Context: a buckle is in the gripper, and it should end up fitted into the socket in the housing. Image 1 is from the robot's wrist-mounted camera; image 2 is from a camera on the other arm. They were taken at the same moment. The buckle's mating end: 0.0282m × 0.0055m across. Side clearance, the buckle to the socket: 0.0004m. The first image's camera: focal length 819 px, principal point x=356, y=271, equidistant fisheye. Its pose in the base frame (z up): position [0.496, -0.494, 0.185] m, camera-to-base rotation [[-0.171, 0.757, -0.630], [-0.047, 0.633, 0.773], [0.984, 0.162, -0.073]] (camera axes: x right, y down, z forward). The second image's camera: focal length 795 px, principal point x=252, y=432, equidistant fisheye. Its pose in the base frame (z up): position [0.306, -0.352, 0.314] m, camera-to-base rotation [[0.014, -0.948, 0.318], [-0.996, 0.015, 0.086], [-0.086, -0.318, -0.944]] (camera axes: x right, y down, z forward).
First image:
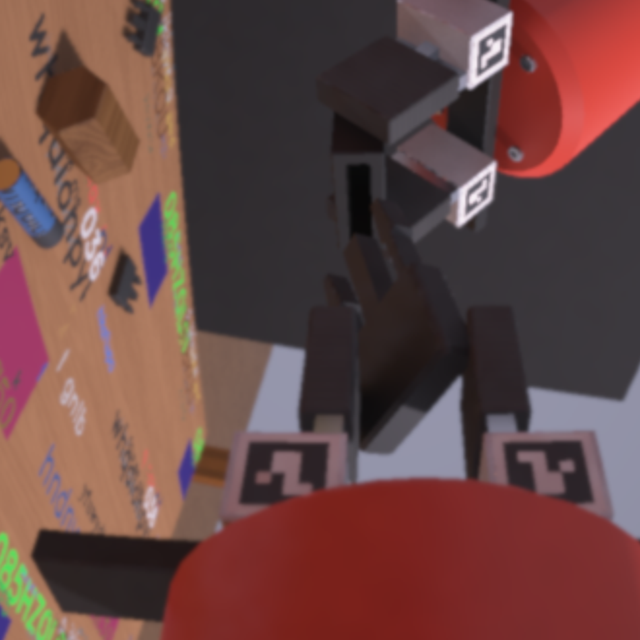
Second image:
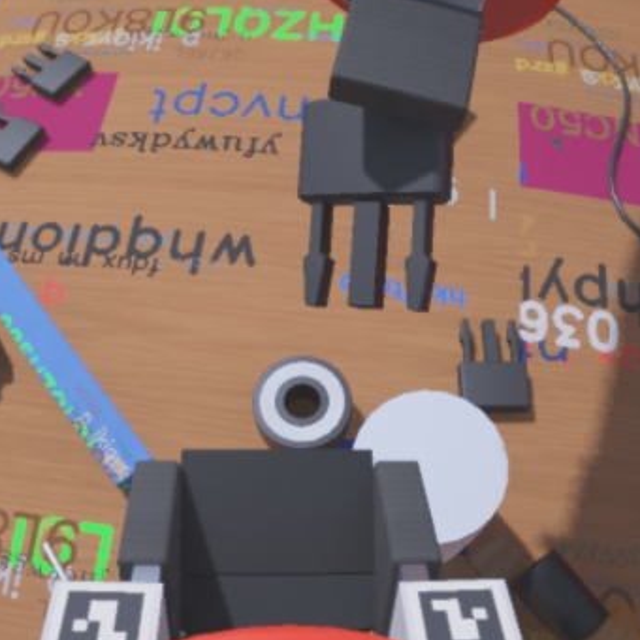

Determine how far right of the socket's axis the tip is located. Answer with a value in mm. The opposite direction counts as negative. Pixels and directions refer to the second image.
18
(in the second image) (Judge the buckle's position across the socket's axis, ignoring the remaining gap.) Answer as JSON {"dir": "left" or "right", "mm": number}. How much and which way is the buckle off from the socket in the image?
{"dir": "right", "mm": 18}
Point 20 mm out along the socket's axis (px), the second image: x=276, y=353
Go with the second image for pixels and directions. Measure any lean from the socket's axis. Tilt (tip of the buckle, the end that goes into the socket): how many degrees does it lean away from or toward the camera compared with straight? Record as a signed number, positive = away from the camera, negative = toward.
15°
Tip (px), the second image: x=365, y=308
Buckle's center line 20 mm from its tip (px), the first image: x=382, y=311
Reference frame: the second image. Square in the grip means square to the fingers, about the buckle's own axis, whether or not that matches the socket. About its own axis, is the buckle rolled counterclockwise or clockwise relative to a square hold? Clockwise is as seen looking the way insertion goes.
Clockwise
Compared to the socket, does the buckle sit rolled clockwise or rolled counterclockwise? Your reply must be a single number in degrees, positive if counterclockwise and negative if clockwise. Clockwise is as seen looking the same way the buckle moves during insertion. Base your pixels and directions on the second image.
-31
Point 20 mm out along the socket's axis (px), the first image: x=357, y=264
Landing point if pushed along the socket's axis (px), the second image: x=370, y=452
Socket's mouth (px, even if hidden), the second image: x=276, y=453
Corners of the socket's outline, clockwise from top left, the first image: x=344, y=163, x=370, y=163, x=373, y=242, x=349, y=242
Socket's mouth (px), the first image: x=359, y=204
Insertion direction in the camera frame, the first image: [0.03, -0.77, 0.63]
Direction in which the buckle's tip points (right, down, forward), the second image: [-0.07, 0.99, 0.09]
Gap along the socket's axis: 29 mm
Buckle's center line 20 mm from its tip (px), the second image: x=371, y=211
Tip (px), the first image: x=358, y=243
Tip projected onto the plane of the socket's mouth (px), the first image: x=361, y=152
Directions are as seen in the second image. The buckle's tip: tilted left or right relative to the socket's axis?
Left
